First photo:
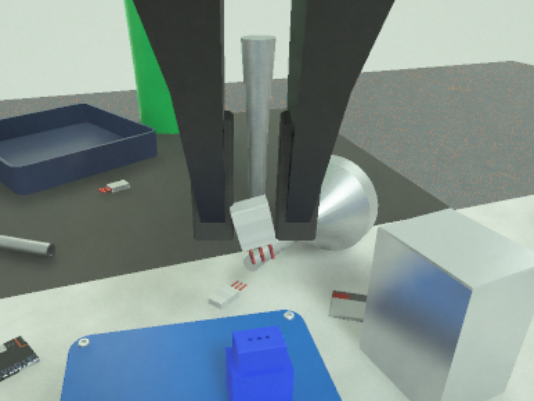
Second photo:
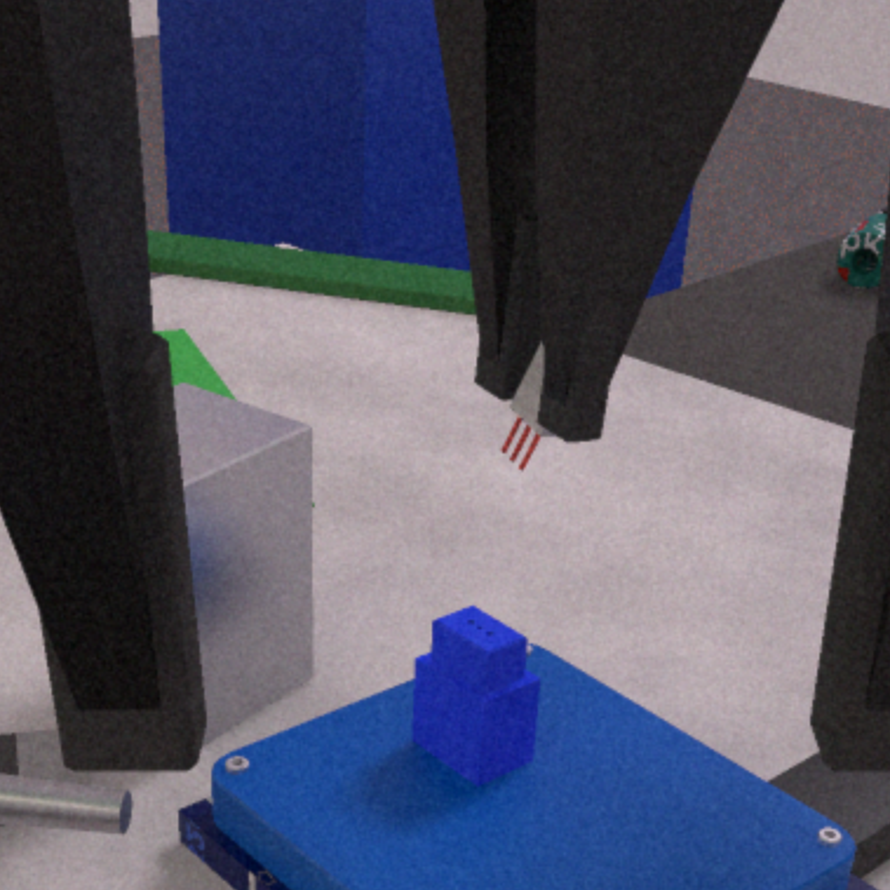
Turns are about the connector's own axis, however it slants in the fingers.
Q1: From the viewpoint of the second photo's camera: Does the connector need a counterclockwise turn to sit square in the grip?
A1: No
